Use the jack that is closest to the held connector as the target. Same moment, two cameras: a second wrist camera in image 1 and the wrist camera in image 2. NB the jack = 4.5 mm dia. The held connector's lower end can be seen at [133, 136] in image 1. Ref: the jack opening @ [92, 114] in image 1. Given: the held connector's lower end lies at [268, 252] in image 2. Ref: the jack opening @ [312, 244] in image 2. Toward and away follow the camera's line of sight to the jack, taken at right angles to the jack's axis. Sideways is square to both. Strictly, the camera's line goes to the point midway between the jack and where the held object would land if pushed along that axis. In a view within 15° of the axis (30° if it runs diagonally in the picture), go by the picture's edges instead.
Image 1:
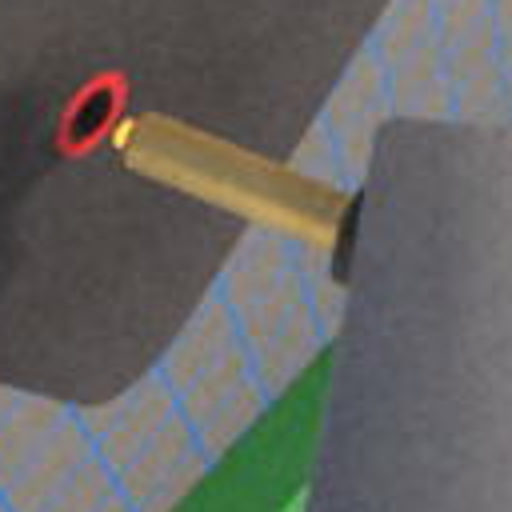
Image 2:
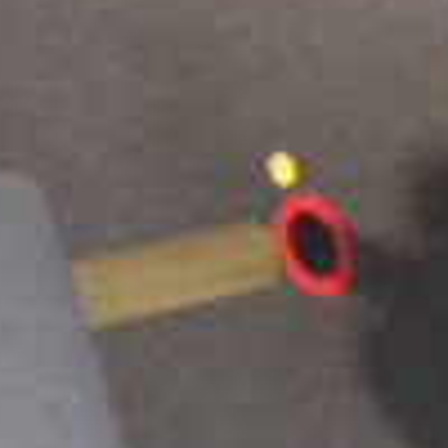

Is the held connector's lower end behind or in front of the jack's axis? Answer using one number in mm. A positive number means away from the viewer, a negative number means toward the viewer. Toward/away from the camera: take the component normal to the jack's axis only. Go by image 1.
0.5
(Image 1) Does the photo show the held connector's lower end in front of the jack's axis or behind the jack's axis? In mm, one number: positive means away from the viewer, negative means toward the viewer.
0.5
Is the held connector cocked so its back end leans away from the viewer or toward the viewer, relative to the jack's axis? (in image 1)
away
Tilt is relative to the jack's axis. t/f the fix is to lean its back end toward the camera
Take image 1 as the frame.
true
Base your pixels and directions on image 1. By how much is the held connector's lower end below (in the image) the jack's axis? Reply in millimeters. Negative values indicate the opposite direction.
-0.5
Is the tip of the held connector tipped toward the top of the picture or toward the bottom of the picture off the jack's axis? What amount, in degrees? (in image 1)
11.2° down
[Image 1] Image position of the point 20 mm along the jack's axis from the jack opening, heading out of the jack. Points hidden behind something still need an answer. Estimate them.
[297, 264]
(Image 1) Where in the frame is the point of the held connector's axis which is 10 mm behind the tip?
[254, 187]
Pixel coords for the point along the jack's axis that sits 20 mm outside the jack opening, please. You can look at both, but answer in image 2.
[95, 334]
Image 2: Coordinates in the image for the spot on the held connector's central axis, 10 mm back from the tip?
[140, 281]
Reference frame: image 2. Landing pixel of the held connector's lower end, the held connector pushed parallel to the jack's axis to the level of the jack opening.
[305, 237]
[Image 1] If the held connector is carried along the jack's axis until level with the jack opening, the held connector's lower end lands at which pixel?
[98, 110]
